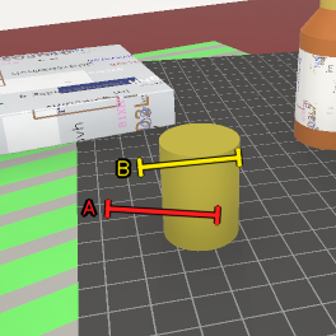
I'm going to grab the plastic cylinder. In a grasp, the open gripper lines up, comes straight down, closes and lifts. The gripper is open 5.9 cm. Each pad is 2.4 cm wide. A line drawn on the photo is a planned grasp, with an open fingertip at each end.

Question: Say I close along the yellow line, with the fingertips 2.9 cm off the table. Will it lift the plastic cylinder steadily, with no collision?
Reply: No
